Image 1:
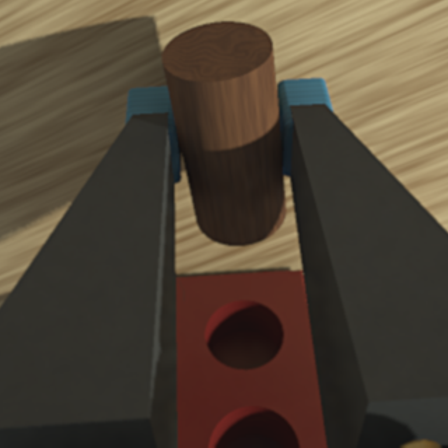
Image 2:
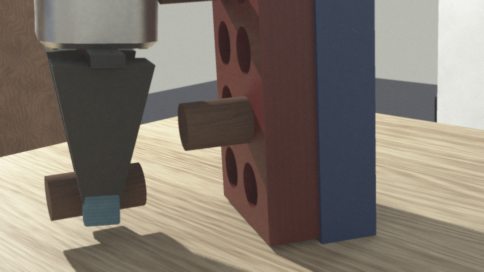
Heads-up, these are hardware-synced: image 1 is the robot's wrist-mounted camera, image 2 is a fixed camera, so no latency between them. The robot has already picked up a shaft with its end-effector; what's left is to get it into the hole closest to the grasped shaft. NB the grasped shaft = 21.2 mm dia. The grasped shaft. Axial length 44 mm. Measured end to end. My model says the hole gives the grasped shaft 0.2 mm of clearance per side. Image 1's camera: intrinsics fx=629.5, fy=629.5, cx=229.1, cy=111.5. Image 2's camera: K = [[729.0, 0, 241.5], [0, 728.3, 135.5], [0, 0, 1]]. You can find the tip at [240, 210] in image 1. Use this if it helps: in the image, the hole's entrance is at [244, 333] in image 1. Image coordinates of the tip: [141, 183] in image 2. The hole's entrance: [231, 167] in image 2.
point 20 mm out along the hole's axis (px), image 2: [192, 173]
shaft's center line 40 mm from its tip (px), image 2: [56, 197]
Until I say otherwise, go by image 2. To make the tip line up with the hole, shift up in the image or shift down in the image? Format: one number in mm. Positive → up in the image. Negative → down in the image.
2
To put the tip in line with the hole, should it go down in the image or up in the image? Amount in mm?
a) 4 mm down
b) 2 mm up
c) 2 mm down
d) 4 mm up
b
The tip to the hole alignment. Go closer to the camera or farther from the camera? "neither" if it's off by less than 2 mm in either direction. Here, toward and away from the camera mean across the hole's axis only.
neither
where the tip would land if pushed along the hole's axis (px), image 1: [244, 327]
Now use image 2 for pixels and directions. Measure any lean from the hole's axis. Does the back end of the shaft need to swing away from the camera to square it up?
Yes
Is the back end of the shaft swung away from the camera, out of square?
No
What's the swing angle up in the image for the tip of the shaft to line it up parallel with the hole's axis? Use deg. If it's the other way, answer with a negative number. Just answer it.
-1
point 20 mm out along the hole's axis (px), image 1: [243, 287]
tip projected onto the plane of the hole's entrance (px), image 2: [231, 171]
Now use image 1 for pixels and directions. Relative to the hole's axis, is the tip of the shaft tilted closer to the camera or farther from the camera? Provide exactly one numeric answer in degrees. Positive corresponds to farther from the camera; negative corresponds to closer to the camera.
1
